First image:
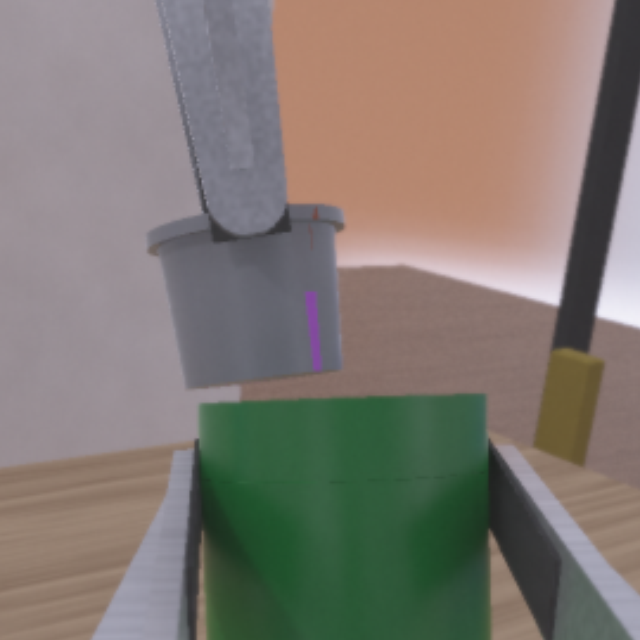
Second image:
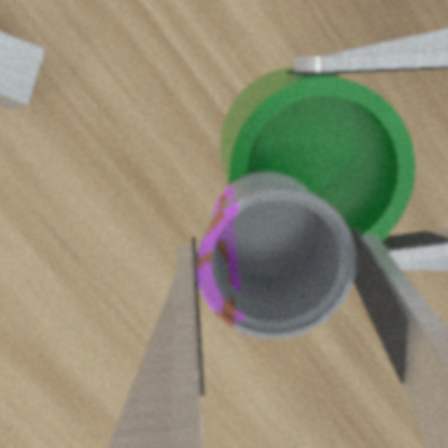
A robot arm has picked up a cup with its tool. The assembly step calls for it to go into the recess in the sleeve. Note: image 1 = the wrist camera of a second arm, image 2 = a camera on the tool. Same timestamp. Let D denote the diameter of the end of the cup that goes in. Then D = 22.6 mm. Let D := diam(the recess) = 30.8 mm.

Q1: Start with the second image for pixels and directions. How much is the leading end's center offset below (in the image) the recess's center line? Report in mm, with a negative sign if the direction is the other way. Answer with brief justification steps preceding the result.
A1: Leading end at (265, 227), recess at (323, 173)
Gap along the axis ≈ 3.3 mm
Pushed straight in, it lands at (263, 223)
Its miss has a component of 49.2 px toward the bottom of the picture
Scale that way ≈ 4.88 px/mm
Offset = 49.2 / 4.88 = 10.1 mm
So: +10.1
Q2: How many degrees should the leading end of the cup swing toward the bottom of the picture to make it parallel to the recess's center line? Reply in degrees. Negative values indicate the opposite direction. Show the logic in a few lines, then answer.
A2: Leading end at (265, 227)
20 mm back along its center line: (276, 263)
If it were straight, that would be at (275, 253)
The difference has a component of 10.0 px toward the bottom of the picture
At about 5.44 px/mm, that's 10.0 / 5.44 = 1.8 mm
Its back end leans asin(1.8 / 20) = 5° that way, so its leading end points toward the top of the picture
So: +5
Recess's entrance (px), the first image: (341, 399)
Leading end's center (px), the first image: (263, 379)
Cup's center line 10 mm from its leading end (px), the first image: (254, 309)
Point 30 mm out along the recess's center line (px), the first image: (334, 168)
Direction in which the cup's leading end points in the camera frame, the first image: [0.12, 0.99, 0.07]
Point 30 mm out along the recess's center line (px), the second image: (351, 204)
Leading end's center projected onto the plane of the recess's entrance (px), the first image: (264, 402)
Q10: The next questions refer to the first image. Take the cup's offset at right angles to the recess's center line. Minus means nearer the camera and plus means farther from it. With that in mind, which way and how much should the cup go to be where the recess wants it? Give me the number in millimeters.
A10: -11.5 mm
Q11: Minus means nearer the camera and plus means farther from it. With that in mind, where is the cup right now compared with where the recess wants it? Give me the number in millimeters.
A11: +11.5 mm
